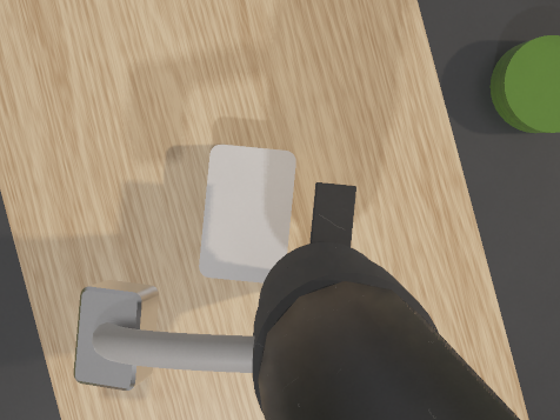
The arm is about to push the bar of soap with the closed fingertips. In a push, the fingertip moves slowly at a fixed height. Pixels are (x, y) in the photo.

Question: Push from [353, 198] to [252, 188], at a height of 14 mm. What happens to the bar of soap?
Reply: It slides, and turns counterclockwise by about 20° (seen from above).
